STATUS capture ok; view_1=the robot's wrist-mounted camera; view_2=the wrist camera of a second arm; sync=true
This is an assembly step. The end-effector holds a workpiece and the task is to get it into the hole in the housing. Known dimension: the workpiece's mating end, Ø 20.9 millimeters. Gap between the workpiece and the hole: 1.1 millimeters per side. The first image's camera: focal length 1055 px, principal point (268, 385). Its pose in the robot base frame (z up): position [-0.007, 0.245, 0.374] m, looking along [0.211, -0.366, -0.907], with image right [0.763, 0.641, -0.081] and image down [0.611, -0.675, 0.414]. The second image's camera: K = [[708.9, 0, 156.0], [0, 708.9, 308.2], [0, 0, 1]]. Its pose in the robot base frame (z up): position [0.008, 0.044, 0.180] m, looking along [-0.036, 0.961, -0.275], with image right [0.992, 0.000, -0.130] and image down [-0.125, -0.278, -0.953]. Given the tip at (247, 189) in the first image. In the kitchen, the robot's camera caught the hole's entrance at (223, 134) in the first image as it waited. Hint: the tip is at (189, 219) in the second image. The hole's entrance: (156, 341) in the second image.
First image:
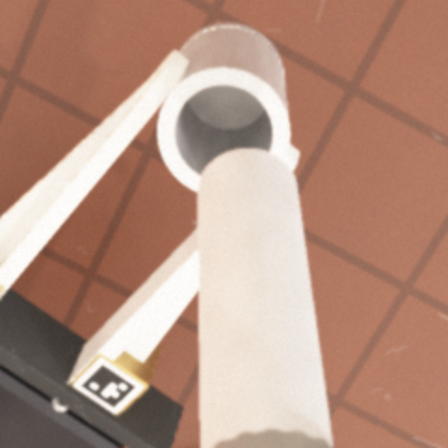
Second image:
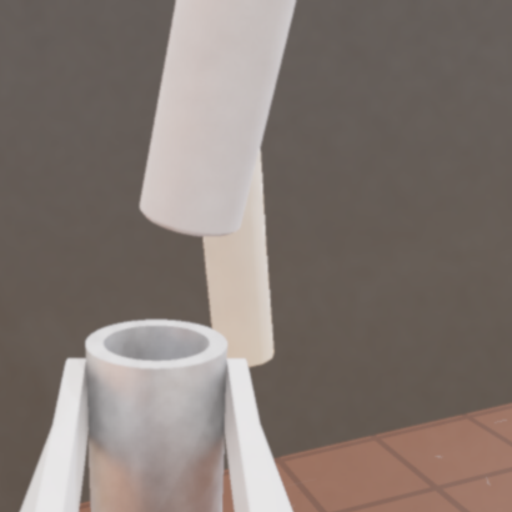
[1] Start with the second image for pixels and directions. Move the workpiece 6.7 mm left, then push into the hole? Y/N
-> No. Tilt the workpiece's rear end 11° left and 8° away from the camera, pivoting on its tip. Then make that move, and push it straight in.
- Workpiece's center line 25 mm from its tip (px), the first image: (252, 260)
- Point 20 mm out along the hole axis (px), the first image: (221, 162)
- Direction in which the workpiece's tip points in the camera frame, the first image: [-0.06, -0.68, 0.73]
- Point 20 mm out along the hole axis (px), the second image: (156, 250)
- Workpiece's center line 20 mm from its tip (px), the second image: (210, 121)
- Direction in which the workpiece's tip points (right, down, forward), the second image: [-0.18, 0.89, 0.42]
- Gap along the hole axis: 26.3 mm
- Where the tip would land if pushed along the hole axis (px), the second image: (187, 341)
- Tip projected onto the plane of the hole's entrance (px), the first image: (248, 151)
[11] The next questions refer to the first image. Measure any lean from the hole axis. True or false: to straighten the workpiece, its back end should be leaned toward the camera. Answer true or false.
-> true
